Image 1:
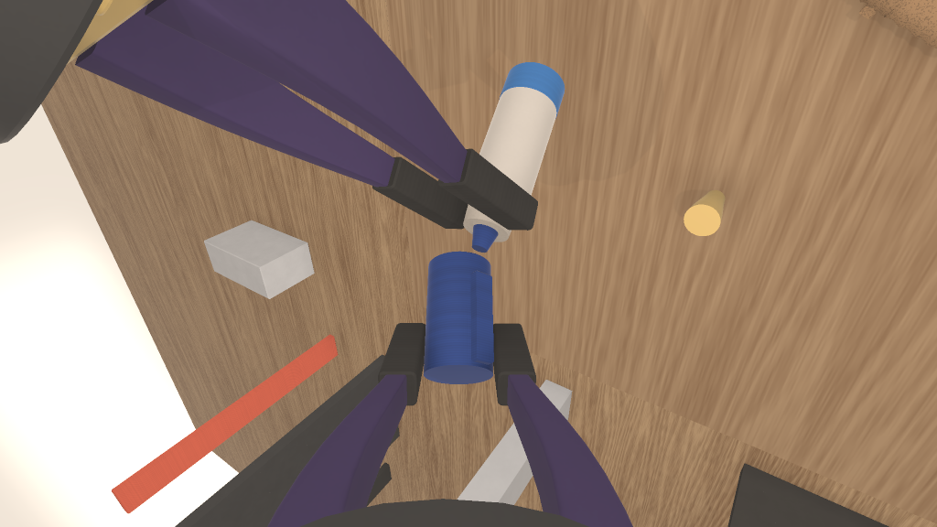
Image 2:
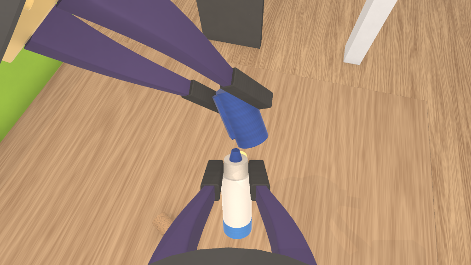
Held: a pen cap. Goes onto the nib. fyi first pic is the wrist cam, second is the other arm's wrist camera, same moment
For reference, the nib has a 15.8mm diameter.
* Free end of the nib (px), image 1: (479, 249)
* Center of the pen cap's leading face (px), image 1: (459, 266)
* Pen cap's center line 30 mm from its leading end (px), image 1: (458, 359)
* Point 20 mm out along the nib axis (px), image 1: (457, 312)
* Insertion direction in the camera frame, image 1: [0.31, -0.90, 0.32]
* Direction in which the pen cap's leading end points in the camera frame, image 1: [-0.01, -0.88, 0.47]
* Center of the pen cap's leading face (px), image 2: (252, 140)
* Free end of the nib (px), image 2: (235, 150)
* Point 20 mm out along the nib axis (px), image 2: (234, 118)
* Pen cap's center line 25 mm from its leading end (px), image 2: (238, 102)
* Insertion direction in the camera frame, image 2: [0.02, 0.90, 0.44]
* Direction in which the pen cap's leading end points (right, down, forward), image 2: [0.35, 0.86, 0.37]
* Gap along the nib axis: 3 mm
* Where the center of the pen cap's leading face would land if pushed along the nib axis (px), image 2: (252, 145)
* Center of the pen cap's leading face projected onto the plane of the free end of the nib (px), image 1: (463, 256)

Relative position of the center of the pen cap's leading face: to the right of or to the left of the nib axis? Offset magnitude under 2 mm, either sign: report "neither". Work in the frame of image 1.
Left

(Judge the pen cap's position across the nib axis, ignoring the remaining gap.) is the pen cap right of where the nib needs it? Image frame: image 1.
no

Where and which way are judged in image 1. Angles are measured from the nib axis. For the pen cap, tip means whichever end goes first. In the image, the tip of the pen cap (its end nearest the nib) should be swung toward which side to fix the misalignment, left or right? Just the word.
right

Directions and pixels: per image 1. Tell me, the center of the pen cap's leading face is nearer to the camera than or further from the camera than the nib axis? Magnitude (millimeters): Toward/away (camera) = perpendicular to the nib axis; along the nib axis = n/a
Further, 11 mm

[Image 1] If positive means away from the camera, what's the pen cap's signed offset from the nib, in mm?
+11 mm

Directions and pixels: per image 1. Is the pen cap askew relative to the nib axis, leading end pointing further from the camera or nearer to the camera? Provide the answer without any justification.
Further

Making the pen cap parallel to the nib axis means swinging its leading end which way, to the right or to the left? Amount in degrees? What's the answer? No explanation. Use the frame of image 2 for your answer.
Left, 20 degrees
